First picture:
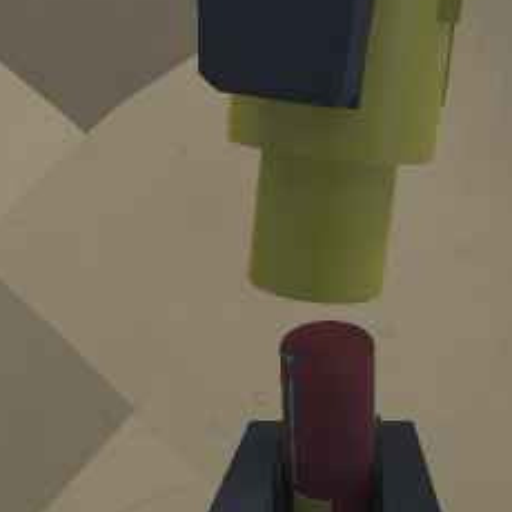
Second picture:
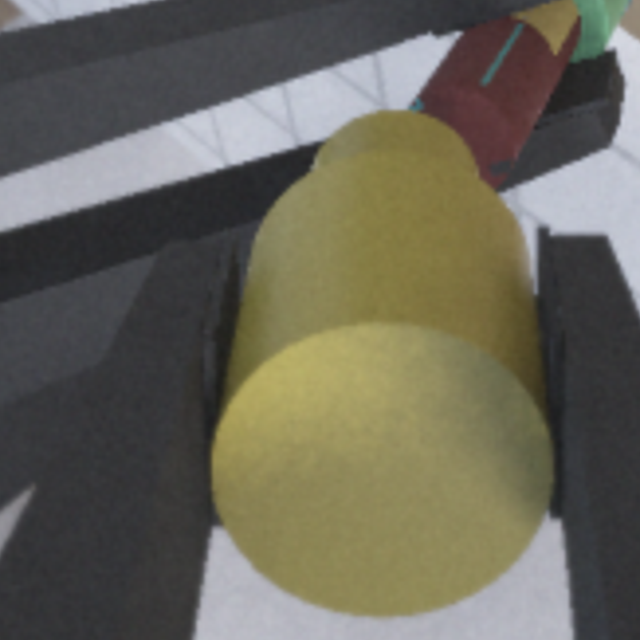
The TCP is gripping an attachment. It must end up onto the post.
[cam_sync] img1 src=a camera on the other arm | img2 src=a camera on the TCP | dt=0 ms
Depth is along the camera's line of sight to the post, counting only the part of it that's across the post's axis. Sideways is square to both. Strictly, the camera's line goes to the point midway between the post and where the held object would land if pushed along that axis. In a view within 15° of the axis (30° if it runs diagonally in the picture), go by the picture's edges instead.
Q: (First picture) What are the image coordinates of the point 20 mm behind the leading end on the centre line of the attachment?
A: x=332, y=130
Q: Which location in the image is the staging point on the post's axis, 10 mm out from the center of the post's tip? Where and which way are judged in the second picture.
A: x=430, y=184
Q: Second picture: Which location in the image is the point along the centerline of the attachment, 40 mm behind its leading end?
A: x=384, y=430
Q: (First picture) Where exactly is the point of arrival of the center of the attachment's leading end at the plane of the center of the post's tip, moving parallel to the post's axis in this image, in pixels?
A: x=316, y=359
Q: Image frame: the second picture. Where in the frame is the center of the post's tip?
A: x=456, y=142
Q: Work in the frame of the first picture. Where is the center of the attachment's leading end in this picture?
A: x=315, y=284
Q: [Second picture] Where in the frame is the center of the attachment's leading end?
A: x=394, y=185
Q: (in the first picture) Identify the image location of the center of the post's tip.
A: x=327, y=345
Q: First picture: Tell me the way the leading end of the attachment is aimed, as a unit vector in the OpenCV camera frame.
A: [-0.12, 0.98, 0.14]
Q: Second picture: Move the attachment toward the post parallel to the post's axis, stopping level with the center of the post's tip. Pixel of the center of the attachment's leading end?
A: x=426, y=138
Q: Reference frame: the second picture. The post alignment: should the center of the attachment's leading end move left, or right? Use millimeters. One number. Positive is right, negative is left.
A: 3.0
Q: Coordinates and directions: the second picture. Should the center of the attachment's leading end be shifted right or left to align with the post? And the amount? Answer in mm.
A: Right, 3.0 mm
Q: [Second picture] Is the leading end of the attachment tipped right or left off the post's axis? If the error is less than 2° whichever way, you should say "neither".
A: Left
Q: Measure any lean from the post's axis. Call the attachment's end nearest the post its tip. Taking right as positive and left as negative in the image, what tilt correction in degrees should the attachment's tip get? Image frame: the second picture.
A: 15°
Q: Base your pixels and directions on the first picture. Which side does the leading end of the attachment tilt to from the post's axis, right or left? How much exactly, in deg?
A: Left, 7°
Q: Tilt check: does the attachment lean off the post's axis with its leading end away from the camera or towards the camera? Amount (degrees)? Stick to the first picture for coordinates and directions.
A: Towards, 15°
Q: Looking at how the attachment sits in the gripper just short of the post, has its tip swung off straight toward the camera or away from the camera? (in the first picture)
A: Its tip has swung 15° toward the camera.
